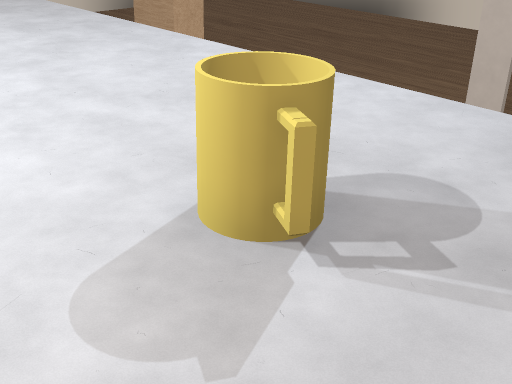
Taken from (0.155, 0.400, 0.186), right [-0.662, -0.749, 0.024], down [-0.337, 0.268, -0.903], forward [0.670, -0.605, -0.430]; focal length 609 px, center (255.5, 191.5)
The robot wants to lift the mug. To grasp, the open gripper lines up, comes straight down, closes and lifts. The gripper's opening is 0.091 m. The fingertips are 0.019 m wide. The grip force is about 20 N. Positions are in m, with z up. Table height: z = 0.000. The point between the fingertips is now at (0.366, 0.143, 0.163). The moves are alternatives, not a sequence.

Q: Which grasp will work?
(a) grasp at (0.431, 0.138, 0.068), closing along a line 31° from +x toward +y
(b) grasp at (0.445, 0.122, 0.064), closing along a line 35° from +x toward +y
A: (a)

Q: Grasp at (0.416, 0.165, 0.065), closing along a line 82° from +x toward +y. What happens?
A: A finger hits the mug on the way in.
